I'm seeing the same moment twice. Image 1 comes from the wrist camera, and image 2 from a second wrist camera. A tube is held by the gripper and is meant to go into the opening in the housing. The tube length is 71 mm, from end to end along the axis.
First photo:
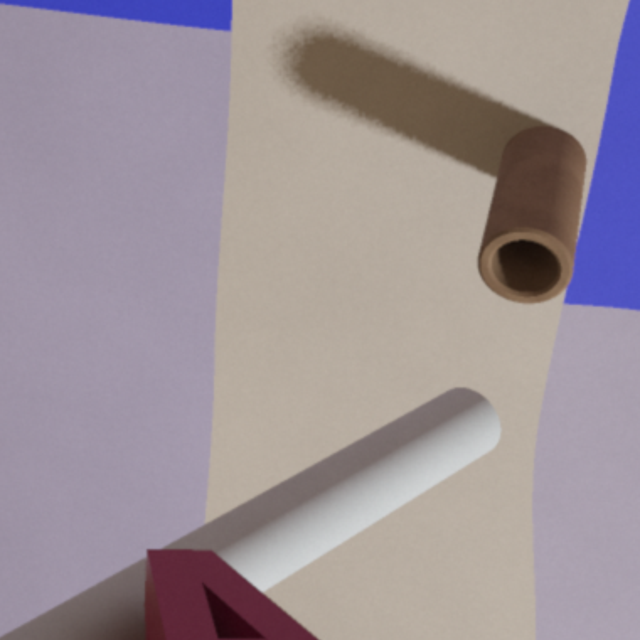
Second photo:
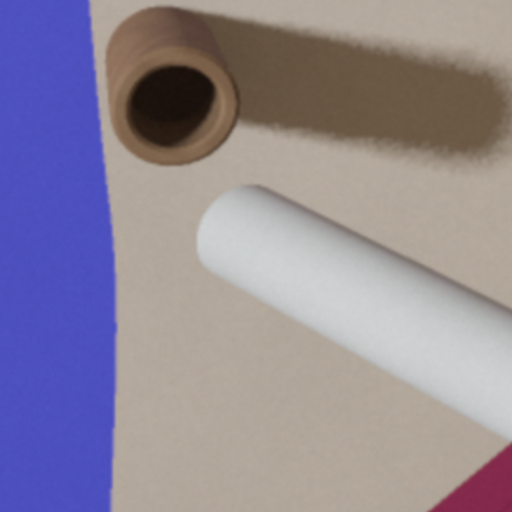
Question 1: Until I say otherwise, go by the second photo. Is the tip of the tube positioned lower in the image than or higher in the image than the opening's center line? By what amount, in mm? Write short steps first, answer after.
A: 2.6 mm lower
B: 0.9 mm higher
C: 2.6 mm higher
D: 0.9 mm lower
Tip at (241, 230), opening at (176, 107)
Gap along the axis ≈ 33.3 mm
Pushed straight in, it lands at (209, 135)
Its miss has a component of 30.4 px toward the bottom of the picture
Scale that way ≈ 11.55 px/mm
Offset = 30.4 / 11.55 = 2.6 mm
Final answer: A
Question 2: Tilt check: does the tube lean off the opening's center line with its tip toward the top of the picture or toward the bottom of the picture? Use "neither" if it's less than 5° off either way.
up
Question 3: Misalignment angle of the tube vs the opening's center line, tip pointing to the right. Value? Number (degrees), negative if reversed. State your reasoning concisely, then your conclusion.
Tip at (241, 230)
20 mm back along its center line: (418, 324)
If it were straight, that would be at (269, 314)
The difference has a component of 154.4 px to the right
At about 17.38 px/mm, that's 154.4 / 17.38 = 8.9 mm
Its rear end leans asin(8.9 / 20) = 26° that way, so its tip points to the left
Final answer: -26
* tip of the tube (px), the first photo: (468, 420)
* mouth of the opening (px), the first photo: (524, 267)
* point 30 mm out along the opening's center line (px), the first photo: (495, 427)
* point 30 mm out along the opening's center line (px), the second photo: (197, 186)
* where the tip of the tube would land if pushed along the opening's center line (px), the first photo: (505, 243)
